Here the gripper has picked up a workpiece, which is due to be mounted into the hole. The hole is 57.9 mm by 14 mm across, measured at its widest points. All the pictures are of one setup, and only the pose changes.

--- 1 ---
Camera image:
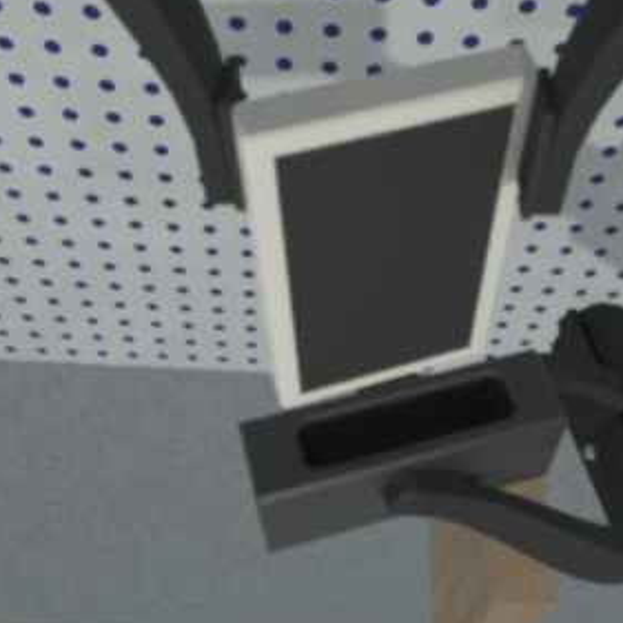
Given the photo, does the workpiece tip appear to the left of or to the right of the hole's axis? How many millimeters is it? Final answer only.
Left, 7.8 mm
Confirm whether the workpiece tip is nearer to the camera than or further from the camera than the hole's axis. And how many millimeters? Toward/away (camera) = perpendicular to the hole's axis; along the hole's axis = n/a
Further, 5.5 mm
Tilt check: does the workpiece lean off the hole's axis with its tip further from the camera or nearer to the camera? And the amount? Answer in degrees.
0°
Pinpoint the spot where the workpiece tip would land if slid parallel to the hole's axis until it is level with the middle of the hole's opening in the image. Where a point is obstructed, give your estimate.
[379, 397]
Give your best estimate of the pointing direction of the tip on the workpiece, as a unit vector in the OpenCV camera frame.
[-0.02, 0.58, 0.81]
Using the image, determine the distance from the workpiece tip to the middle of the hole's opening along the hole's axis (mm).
17.0 mm

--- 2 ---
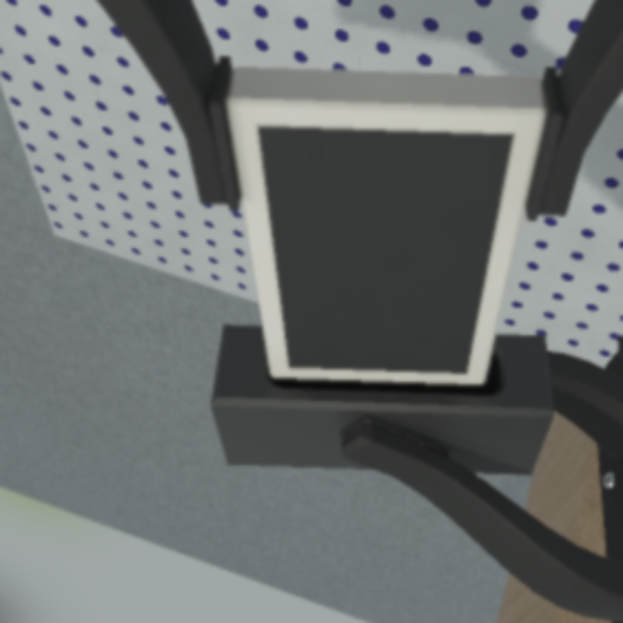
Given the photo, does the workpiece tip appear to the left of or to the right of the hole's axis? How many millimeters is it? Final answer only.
Left, 2.2 mm
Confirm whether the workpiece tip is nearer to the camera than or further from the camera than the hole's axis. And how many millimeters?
Nearer, 0.2 mm
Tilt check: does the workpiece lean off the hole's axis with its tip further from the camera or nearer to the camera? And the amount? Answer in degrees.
0°
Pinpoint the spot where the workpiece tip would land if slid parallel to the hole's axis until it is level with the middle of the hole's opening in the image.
[378, 366]
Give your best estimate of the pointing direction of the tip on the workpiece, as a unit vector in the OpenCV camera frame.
[-0.02, 0.58, 0.81]
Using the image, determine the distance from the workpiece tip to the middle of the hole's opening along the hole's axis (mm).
0.4 mm

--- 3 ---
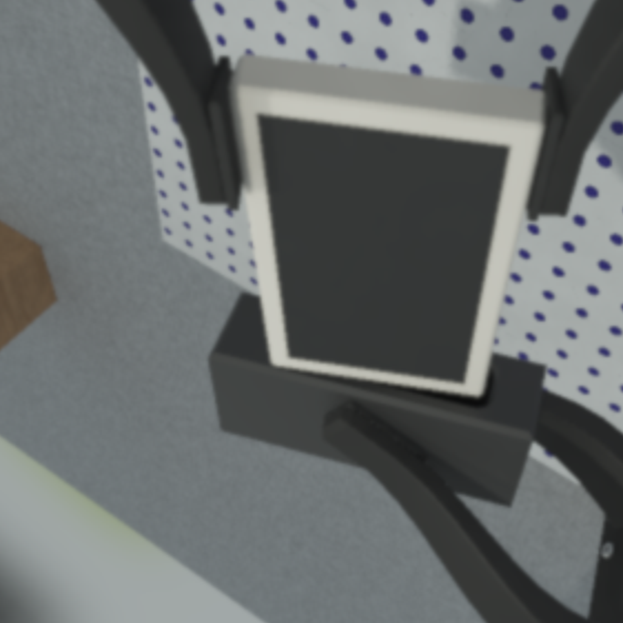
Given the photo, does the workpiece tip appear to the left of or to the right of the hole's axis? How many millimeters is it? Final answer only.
Left, 0.9 mm
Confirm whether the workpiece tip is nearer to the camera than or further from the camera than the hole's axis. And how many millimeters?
Nearer, 4.0 mm
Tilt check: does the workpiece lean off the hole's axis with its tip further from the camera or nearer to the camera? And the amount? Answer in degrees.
Further, 5°
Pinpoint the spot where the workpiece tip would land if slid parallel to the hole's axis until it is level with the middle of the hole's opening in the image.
[377, 371]
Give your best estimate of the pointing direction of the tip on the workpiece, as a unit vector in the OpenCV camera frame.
[-0.02, 0.58, 0.81]
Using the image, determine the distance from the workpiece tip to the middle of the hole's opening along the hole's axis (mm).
2.6 mm

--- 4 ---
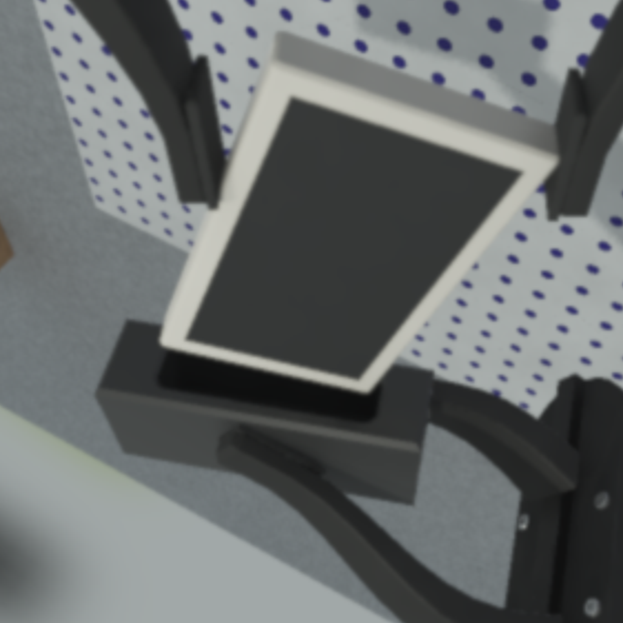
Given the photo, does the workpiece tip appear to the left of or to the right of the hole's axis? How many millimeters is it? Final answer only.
Right, 1.1 mm
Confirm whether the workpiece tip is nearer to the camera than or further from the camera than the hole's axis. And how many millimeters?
Further, 0.3 mm
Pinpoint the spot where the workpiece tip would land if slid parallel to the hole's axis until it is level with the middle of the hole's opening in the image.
[273, 377]
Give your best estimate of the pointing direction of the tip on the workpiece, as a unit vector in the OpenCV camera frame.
[-0.38, 0.54, 0.75]
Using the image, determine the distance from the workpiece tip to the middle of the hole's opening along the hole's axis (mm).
11.5 mm

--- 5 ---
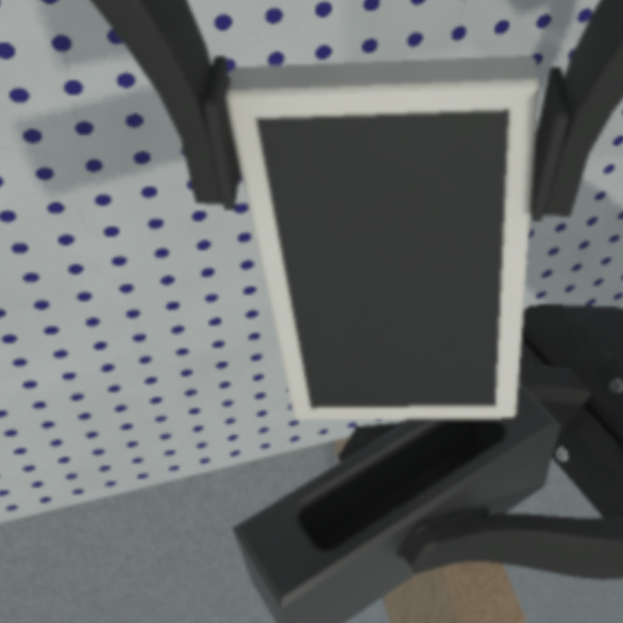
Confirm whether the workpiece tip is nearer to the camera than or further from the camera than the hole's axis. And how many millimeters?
Further, 8.7 mm
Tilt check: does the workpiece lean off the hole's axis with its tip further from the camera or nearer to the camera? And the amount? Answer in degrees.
Nearer, 6°
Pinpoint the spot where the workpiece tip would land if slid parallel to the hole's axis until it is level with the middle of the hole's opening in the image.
[404, 439]
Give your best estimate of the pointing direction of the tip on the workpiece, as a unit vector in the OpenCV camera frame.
[0.06, 0.71, 0.70]
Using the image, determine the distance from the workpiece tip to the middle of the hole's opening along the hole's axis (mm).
16.9 mm

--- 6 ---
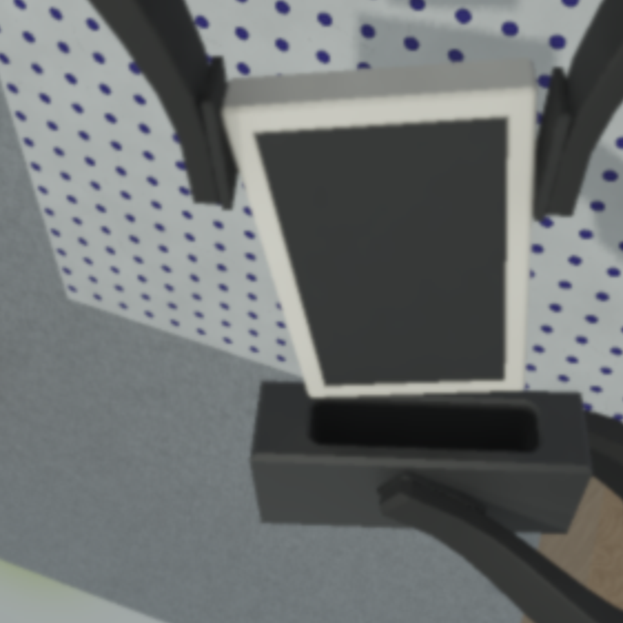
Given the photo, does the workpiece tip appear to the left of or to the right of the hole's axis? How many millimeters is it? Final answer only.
Left, 3.3 mm
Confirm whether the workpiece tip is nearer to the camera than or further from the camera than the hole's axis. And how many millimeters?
Further, 5.9 mm
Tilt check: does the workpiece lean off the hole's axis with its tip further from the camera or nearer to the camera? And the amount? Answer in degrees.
Further, 2°
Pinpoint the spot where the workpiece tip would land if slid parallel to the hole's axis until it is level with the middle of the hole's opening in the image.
[413, 401]
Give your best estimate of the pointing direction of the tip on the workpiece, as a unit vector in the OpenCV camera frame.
[0.10, 0.63, 0.77]
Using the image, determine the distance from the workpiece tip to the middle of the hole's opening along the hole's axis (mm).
10.3 mm
